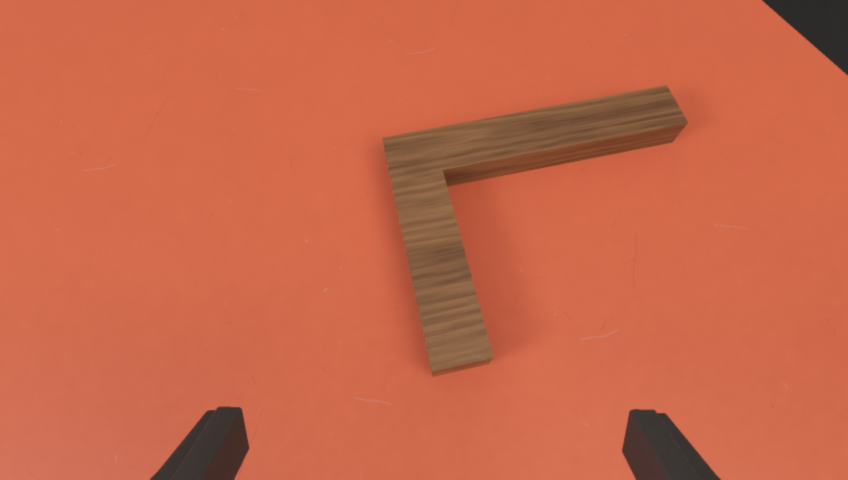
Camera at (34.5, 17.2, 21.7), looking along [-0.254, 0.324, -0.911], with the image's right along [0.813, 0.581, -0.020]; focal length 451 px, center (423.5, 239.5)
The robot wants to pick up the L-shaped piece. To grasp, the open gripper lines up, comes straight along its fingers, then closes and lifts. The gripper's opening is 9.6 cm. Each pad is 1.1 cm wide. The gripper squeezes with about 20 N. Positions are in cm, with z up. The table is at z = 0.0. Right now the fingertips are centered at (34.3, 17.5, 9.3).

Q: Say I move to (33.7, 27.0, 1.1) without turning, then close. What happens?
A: A finger hits the L-shaped piece on the way in.

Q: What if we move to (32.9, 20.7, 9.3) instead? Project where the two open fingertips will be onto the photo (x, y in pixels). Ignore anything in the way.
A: (290, 295) and (626, 296)

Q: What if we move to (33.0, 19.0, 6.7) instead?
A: (280, 365) and (576, 366)
